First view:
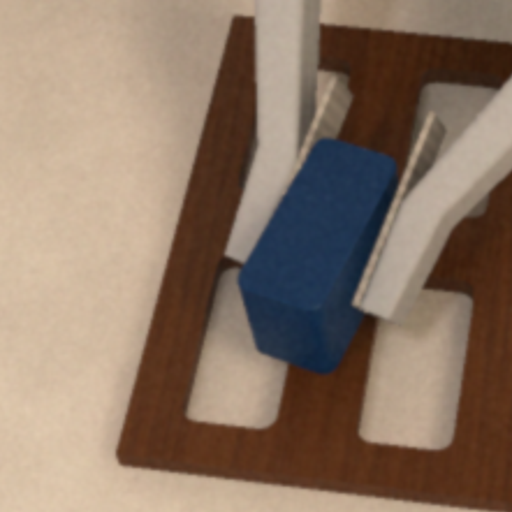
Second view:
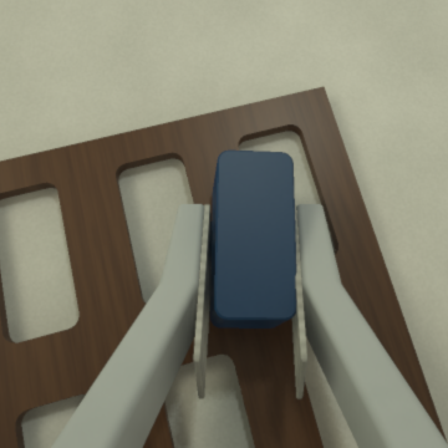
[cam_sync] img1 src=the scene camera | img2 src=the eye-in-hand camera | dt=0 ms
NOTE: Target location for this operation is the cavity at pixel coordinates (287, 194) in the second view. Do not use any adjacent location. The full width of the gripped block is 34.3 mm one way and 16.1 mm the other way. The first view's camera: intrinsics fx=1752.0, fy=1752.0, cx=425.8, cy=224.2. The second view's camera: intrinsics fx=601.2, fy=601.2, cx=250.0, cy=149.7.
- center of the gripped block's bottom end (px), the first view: [331, 288]
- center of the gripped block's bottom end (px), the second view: [245, 251]
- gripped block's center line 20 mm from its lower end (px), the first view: [319, 225]
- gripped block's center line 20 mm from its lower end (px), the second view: [255, 232]
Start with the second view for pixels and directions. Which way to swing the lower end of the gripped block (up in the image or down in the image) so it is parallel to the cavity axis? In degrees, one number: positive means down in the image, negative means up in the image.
-1
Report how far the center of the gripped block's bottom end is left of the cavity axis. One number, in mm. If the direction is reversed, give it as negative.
10.2
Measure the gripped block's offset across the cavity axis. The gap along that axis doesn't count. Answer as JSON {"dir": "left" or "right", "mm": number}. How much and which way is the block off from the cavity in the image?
{"dir": "left", "mm": 10.2}
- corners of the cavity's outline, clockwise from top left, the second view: [235, 137], [299, 122], [342, 254], [274, 272]
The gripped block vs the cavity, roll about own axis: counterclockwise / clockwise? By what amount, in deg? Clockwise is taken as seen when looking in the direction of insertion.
clockwise, 15 degrees
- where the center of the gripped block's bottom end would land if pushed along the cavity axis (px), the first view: [332, 294]
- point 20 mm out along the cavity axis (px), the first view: [234, 278]
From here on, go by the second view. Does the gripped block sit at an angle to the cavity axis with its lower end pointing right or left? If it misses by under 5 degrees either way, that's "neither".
neither
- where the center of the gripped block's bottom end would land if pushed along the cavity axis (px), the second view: [245, 253]
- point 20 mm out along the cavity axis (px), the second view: [297, 168]
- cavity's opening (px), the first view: [246, 338]
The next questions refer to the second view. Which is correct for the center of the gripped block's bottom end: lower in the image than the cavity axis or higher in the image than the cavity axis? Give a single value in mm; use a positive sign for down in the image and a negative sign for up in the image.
14.6
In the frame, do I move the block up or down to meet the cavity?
up
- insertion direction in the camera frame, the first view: [0.01, 0.57, 0.82]
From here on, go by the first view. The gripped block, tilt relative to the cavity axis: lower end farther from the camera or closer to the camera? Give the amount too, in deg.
closer, 1 degree
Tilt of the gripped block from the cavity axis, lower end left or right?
right
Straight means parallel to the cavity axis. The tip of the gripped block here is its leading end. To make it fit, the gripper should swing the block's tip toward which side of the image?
Left
